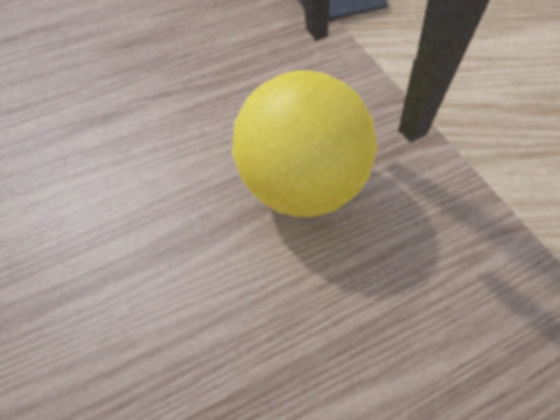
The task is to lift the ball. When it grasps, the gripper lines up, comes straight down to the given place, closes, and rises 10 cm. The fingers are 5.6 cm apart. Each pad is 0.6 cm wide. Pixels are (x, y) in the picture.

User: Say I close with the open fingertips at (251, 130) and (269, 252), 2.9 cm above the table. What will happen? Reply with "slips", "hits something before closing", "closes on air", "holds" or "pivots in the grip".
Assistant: hits something before closing
